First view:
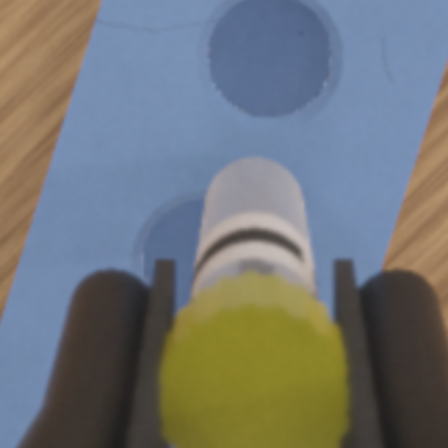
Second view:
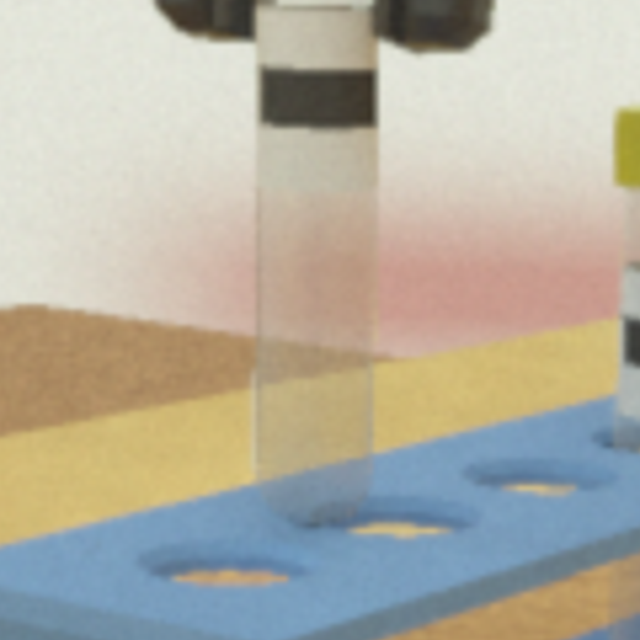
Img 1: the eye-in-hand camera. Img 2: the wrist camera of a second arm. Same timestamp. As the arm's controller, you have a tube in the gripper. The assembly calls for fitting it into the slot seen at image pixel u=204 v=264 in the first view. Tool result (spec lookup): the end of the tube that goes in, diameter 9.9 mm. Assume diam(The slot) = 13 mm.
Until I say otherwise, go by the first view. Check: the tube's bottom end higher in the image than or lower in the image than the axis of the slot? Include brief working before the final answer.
Tip at [254, 196], slot at [204, 264]
Gap along the axis ≈ 0.2 mm
Pushed straight in, it lands at [254, 196]
Its miss has a component of 67.9 px toward the top of the picture
Scale that way ≈ 9.68 px/mm
Offset = 67.9 / 9.68 = 7.0 mm
Answer: Higher

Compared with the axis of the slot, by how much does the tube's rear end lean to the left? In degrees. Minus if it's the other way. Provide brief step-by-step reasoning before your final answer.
Tip at [254, 196]
50 mm back along its center line: [254, 357]
If it were straight, that would be at [254, 357]
The difference has a component of 0.0 px to the left
At about 14.46 px/mm, that's 0.0 / 14.46 = 0.0 mm
Its rear end leans asin(0.0 / 50) = 0° that way
Answer: 0

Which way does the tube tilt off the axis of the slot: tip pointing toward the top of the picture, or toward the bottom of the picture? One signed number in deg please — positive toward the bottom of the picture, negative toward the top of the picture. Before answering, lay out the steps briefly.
Tip at [254, 196]
50 mm back along its center line: [254, 357]
If it were straight, that would be at [254, 357]
The difference has a component of 0.0 px toward the top of the picture
At about 14.5 px/mm, that's 0.0 / 14.5 = 0.0 mm
Its rear end leans asin(0.0 / 50) = 0° that way
Answer: 0
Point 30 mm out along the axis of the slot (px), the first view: [191, 361]
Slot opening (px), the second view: [397, 515]
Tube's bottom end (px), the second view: [313, 524]
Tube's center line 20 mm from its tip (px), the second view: [315, 289]
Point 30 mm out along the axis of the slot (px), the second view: [403, 166]
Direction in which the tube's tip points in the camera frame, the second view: [-0.03, 0.97, 0.23]
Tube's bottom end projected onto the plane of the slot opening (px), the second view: [313, 526]

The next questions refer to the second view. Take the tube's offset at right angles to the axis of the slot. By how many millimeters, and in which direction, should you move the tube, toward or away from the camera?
4.9 mm away from the camera
